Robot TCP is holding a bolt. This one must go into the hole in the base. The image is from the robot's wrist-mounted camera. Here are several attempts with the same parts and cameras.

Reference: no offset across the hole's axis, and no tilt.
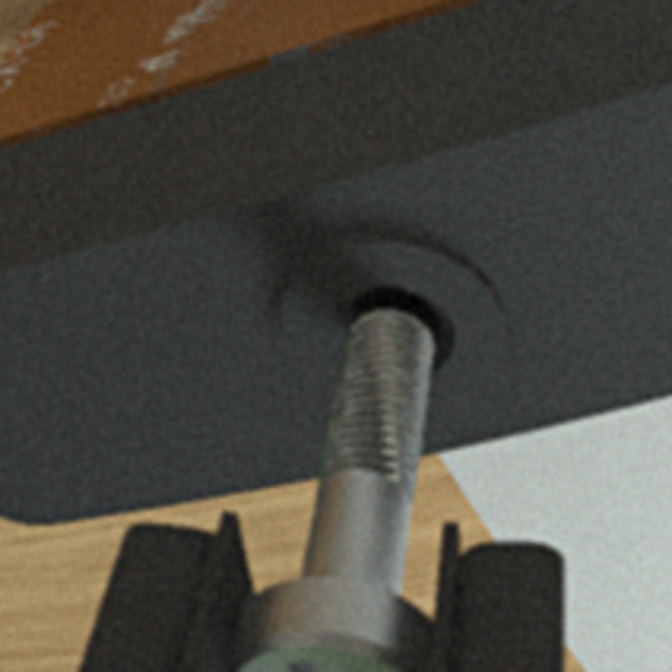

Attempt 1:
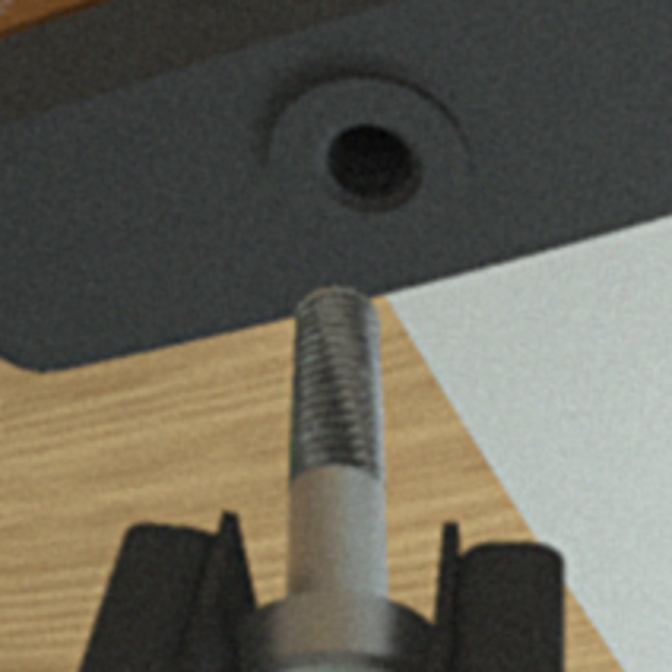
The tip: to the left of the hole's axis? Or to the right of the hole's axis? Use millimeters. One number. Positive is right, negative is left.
0.4
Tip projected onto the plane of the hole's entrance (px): (369, 179)

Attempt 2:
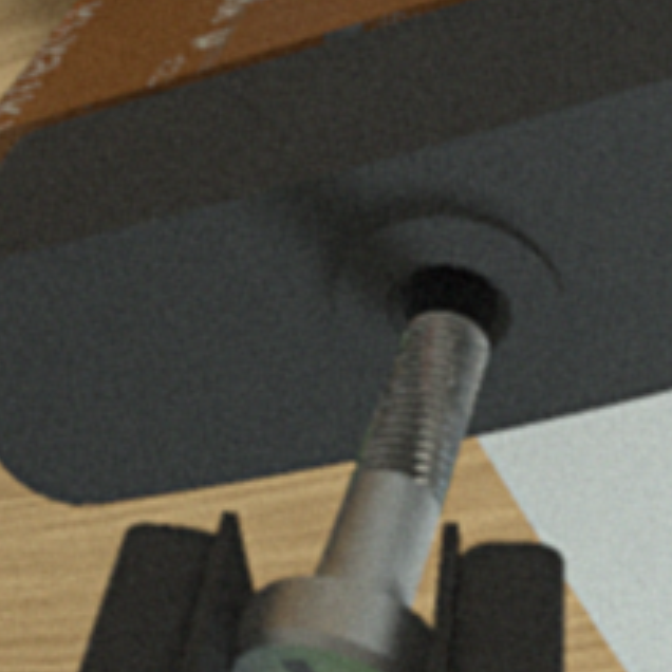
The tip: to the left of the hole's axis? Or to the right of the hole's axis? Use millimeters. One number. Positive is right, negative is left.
0.3
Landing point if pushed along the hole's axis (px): (449, 327)

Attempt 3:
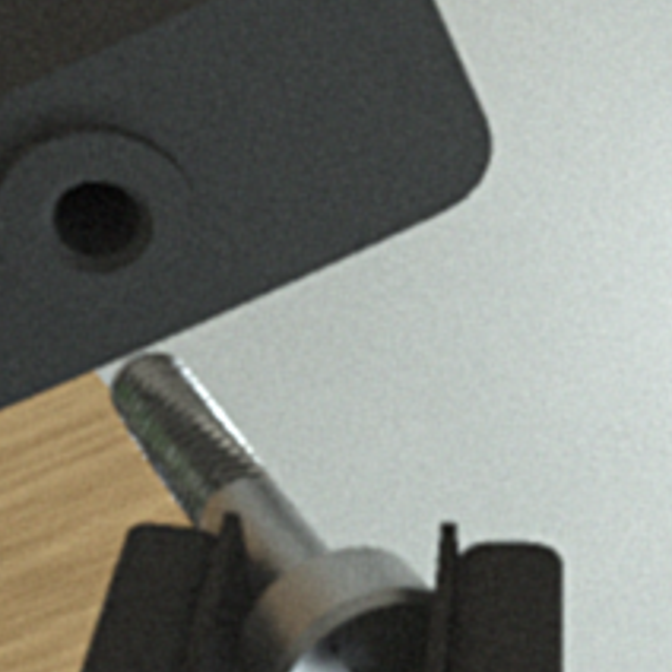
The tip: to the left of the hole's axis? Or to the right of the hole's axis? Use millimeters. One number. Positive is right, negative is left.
3.9
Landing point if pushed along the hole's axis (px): (136, 273)

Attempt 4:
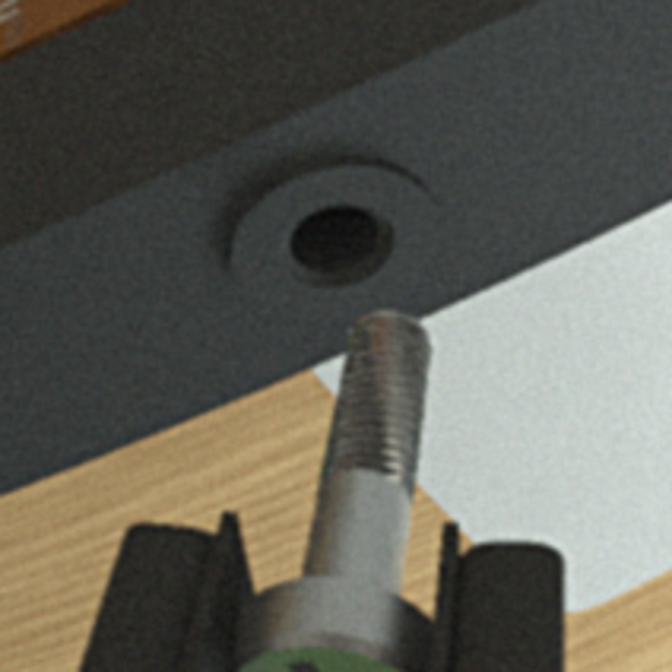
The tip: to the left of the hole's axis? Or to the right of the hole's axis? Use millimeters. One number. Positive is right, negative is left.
2.2
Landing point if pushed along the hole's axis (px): (359, 243)

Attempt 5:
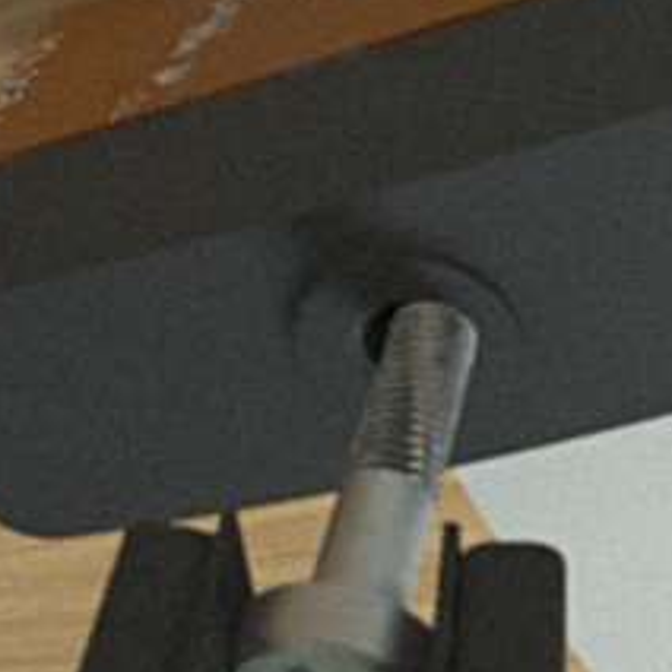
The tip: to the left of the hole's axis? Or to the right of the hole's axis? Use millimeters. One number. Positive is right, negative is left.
2.1
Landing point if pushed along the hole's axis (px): (435, 328)

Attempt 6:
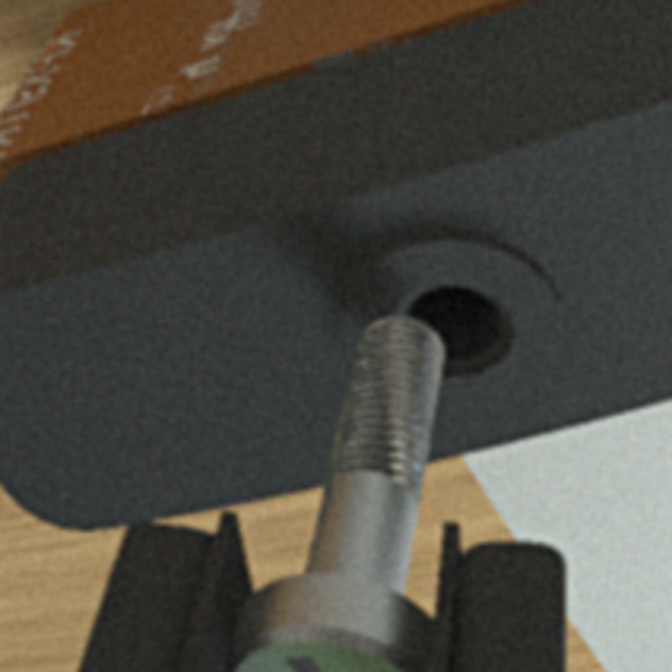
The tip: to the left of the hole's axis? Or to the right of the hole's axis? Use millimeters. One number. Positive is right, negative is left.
-4.6
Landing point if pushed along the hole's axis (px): (405, 323)

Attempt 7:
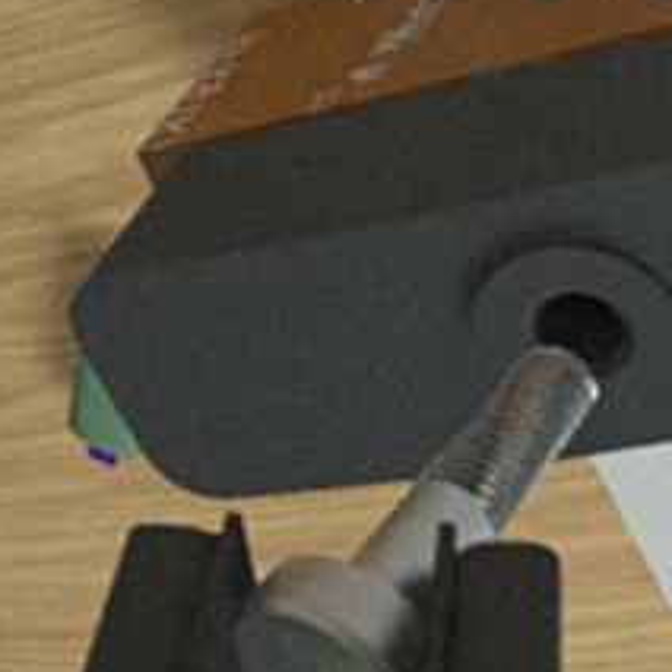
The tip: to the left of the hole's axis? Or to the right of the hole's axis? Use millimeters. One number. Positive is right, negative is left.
-0.8
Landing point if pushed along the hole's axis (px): (575, 305)
